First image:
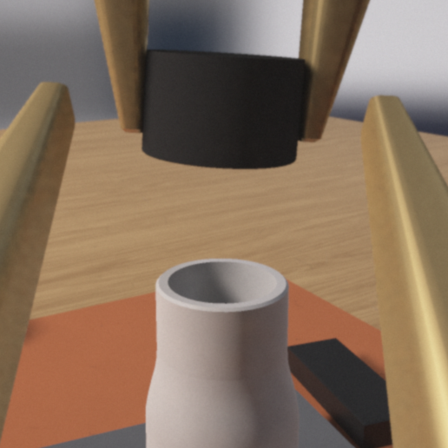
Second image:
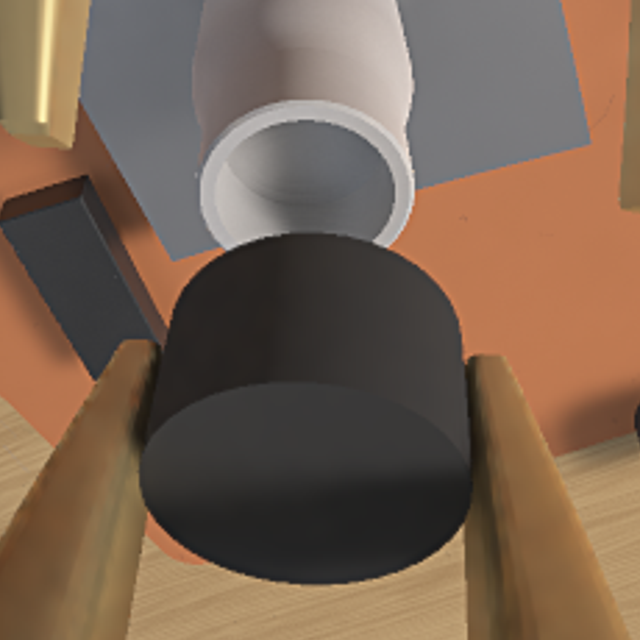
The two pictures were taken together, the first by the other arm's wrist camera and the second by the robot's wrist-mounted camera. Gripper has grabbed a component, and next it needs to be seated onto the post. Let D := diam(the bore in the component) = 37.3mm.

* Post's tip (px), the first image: (222, 280)
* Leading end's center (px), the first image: (218, 153)
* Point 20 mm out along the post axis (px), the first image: (222, 211)
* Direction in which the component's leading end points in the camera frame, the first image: [-0.06, 0.98, 0.18]
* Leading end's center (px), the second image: (315, 346)
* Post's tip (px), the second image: (305, 197)
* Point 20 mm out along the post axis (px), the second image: (307, 272)
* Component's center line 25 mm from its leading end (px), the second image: (305, 489)
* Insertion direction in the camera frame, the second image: [0.01, -0.76, 0.65]
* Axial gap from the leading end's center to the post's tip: 35.8 mm
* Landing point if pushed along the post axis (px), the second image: (310, 200)
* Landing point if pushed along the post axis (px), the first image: (218, 280)
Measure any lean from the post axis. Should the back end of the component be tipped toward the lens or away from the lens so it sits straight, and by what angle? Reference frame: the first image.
Toward the lens, 2°
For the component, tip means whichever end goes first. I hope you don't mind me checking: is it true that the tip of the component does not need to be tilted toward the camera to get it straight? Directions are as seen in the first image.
Yes
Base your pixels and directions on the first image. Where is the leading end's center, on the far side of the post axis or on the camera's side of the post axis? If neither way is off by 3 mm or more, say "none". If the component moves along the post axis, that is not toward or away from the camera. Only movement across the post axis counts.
none
